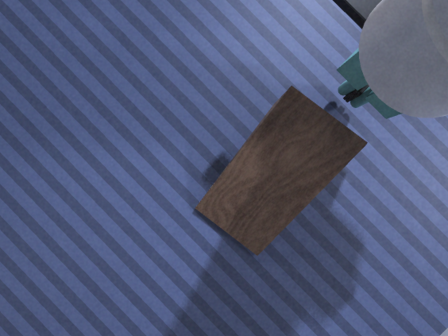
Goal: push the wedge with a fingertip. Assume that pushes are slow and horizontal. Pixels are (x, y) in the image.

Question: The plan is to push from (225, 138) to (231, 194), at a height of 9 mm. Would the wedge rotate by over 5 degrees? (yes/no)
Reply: yes
